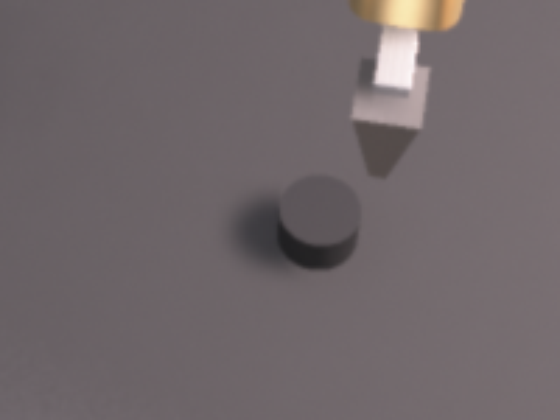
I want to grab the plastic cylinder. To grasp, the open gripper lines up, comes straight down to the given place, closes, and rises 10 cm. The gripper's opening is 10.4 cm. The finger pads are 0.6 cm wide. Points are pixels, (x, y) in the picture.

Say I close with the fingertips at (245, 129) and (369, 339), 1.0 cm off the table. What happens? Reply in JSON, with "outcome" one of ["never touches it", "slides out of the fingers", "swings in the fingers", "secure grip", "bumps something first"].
{"outcome": "secure grip"}
